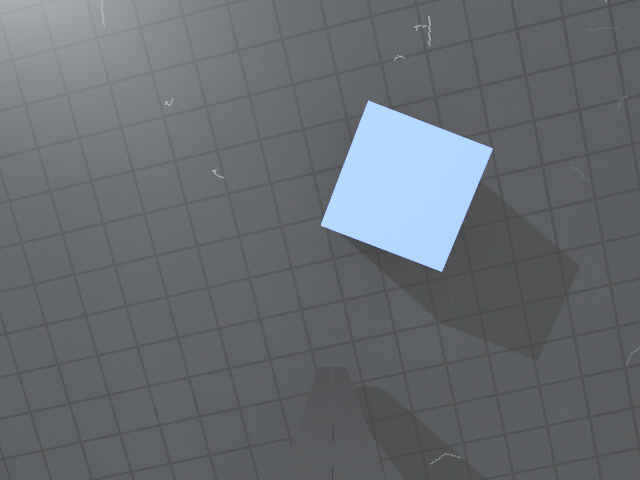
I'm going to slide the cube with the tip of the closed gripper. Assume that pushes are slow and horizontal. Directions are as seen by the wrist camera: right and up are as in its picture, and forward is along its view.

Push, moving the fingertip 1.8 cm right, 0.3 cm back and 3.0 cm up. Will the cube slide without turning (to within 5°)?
No
